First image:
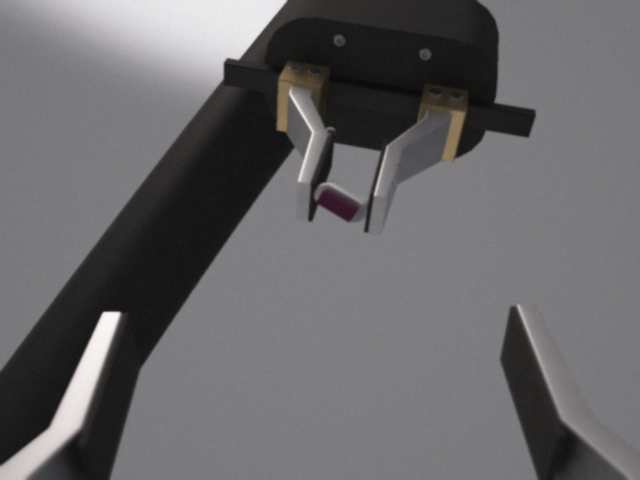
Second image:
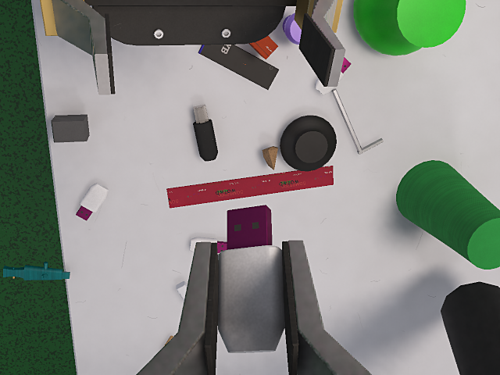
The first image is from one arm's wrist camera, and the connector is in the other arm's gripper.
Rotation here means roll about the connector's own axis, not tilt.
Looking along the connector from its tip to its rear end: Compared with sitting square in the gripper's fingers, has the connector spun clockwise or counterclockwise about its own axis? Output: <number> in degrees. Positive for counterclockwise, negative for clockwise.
-20
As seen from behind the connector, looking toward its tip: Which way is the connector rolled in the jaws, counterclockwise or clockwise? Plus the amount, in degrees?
Counterclockwise, 20°
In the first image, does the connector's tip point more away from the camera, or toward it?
Toward
